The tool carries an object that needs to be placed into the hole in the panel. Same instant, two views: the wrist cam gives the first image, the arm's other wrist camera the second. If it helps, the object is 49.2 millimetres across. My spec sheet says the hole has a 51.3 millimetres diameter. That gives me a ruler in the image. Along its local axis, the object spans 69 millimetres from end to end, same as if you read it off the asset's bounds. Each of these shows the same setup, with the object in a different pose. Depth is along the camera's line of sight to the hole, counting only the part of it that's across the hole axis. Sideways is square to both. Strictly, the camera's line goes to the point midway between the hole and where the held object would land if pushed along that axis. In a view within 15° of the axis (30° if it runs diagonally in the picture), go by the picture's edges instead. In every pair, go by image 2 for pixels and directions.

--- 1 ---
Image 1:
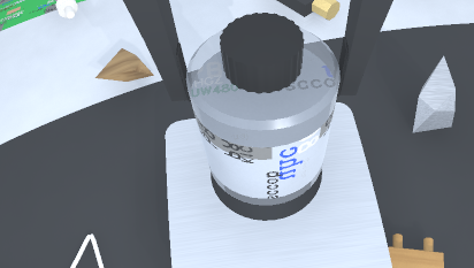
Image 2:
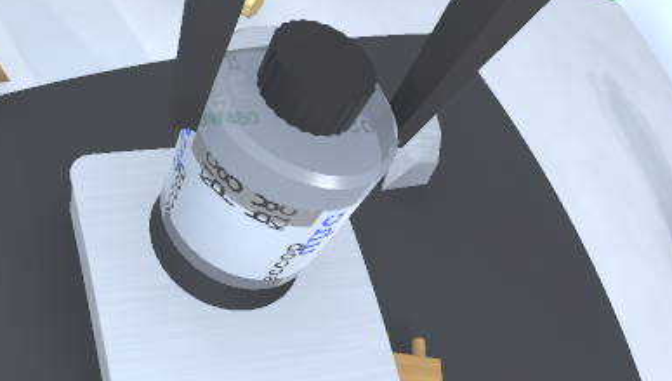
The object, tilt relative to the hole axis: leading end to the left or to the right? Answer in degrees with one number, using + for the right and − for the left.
0
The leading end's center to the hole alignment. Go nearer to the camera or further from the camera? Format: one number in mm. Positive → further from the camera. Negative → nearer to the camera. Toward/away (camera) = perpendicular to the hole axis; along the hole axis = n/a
0
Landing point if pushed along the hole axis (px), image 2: [228, 235]

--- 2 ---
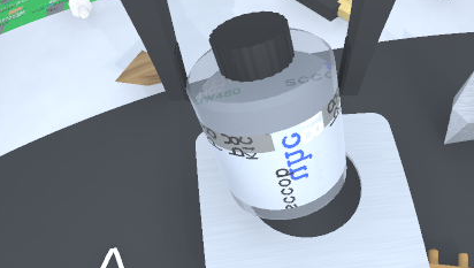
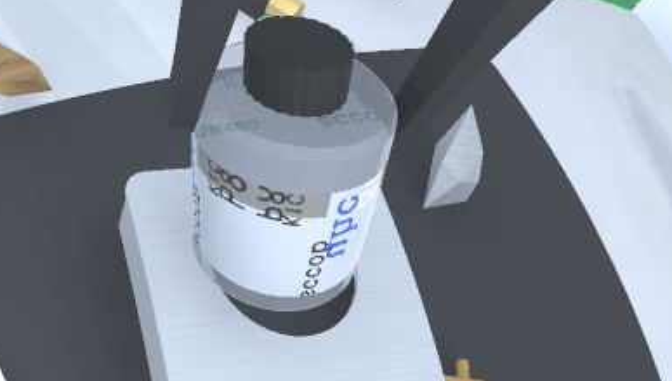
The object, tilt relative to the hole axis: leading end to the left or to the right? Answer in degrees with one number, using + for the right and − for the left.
+18
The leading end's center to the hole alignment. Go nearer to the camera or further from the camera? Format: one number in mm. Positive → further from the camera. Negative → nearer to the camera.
+6
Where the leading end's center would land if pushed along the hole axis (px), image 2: [264, 260]
